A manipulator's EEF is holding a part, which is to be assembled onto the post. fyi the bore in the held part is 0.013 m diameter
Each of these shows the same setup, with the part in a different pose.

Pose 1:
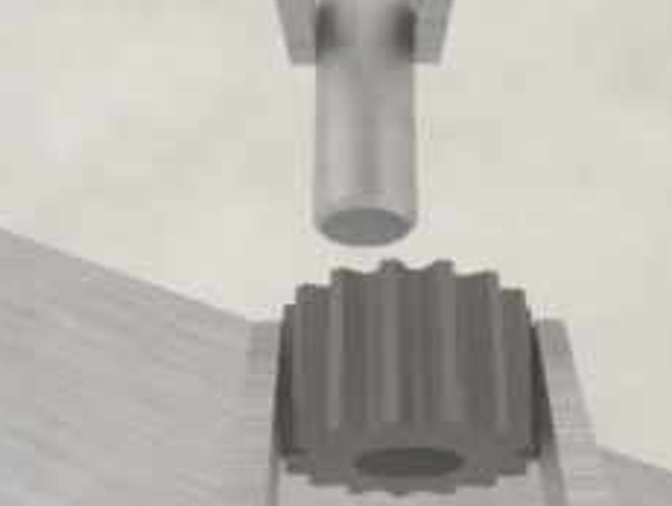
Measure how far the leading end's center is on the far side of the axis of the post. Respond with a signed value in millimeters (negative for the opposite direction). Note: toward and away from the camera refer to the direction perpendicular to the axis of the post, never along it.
5.6

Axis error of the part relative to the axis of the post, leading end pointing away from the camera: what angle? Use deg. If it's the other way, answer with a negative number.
3

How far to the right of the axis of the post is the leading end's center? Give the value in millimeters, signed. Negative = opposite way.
4.9

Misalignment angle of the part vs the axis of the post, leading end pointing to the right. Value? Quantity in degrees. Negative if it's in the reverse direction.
0

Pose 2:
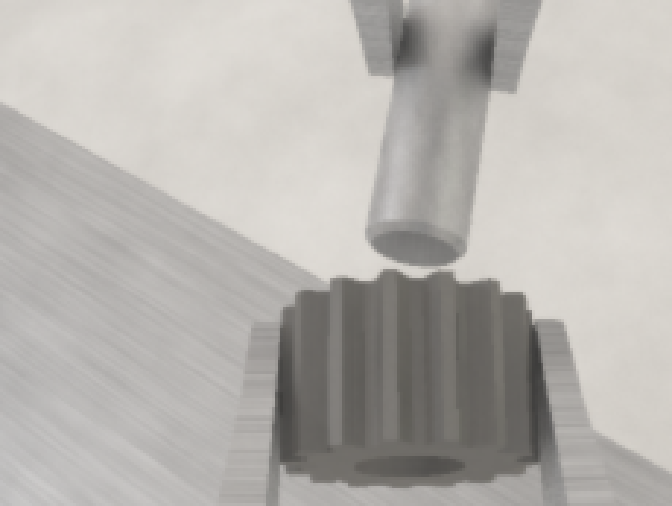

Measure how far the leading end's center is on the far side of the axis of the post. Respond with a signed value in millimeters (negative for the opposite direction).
2.0

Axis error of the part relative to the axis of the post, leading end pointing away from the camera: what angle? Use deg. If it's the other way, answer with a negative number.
1

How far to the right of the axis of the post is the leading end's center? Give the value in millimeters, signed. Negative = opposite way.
0.4

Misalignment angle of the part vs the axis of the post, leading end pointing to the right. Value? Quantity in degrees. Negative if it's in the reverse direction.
-10
